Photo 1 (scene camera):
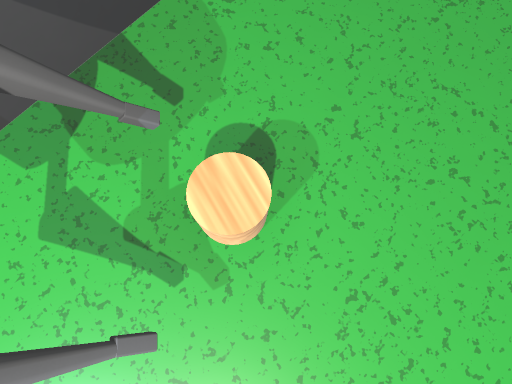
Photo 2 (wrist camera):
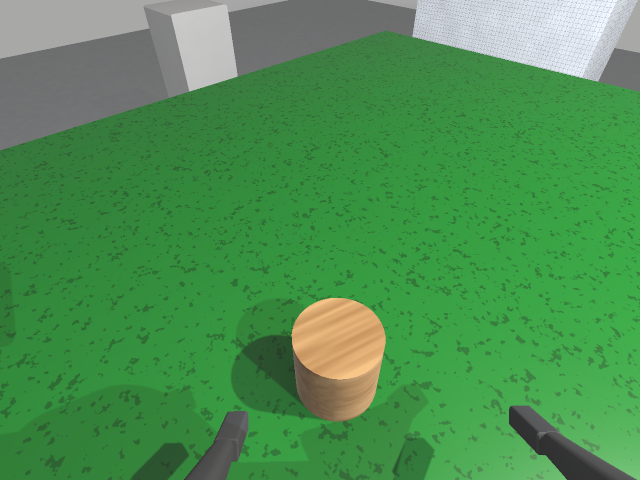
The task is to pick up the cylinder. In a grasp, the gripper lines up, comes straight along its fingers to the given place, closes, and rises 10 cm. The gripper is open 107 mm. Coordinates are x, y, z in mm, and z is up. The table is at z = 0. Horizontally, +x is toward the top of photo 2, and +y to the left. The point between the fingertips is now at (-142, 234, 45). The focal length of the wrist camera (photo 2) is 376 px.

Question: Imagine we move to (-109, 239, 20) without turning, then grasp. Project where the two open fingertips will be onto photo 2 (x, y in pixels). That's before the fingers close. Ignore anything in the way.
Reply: (253, 374) and (458, 370)

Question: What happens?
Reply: It's held firmly, and lifts cleanly.

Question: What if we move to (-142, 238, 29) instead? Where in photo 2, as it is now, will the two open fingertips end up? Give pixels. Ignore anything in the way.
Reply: (242, 435) and (485, 430)

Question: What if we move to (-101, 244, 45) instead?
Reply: (239, 335) and (457, 331)
